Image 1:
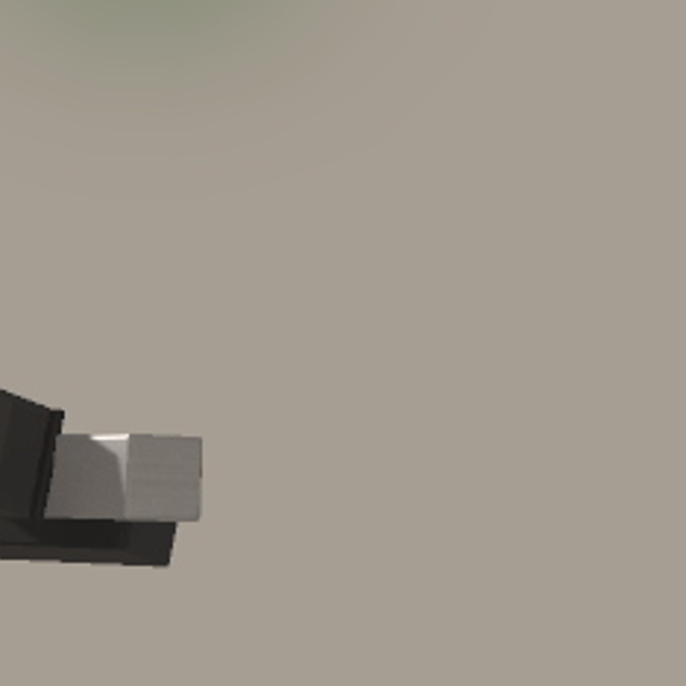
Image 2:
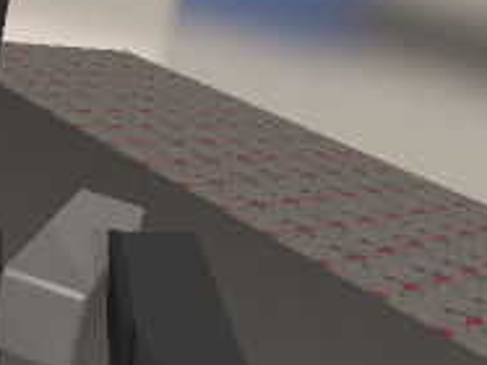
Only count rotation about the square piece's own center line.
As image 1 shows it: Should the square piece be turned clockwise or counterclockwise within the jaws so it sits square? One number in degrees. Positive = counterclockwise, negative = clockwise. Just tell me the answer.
-13
